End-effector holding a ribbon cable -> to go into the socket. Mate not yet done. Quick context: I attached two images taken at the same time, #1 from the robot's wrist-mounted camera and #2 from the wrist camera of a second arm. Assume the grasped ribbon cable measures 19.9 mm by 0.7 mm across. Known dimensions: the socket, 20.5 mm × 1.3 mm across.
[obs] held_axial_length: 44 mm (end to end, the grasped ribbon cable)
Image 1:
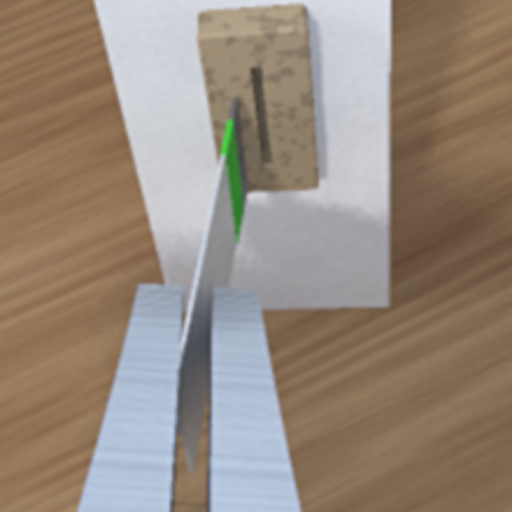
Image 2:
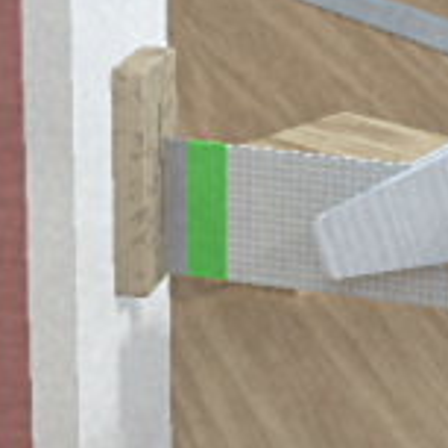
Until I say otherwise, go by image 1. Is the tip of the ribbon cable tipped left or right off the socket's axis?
right
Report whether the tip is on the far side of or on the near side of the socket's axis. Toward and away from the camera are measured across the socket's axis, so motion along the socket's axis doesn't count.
far side
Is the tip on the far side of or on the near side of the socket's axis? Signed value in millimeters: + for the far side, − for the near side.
+4.2
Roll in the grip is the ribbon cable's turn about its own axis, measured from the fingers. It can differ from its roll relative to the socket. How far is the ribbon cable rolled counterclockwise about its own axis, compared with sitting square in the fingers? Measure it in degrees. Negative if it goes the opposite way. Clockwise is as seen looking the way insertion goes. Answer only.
+7.2
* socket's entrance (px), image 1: (262, 119)
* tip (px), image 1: (240, 145)
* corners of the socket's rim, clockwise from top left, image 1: (251, 68), (260, 68), (272, 165), (263, 165)
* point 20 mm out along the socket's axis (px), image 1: (263, 236)
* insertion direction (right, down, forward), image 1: [0.08, -0.72, 0.69]
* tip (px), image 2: (163, 205)
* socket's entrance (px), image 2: (162, 171)
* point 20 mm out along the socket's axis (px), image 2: (296, 179)
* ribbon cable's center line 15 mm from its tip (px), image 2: (259, 216)
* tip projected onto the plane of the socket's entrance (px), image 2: (155, 204)
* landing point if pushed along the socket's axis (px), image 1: (240, 138)
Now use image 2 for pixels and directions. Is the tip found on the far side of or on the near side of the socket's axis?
near side
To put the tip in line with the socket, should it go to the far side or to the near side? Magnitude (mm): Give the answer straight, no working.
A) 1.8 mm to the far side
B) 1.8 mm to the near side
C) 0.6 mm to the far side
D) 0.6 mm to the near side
A
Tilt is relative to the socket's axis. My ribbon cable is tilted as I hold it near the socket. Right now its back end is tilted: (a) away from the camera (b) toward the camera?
b
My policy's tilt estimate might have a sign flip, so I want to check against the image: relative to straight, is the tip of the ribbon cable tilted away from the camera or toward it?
The tip is tilted away from the camera.
